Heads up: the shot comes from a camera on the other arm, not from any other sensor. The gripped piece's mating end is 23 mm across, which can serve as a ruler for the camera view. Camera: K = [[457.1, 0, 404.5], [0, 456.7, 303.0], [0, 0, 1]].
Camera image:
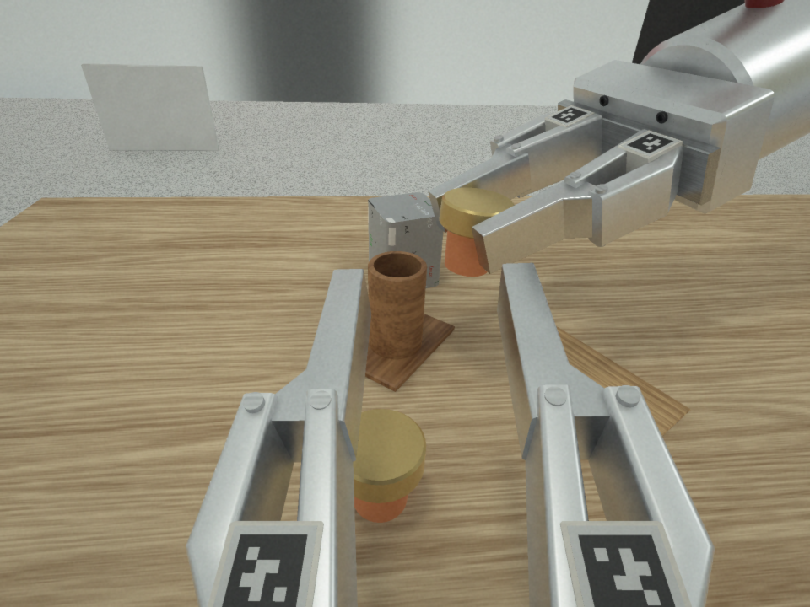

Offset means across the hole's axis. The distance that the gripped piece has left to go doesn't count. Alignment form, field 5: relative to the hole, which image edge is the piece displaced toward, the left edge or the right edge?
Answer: Right edge
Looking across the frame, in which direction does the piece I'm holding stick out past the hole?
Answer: To the right.
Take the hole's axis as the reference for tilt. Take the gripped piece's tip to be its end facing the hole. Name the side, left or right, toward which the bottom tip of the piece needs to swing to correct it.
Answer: right
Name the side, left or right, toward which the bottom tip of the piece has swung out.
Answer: left
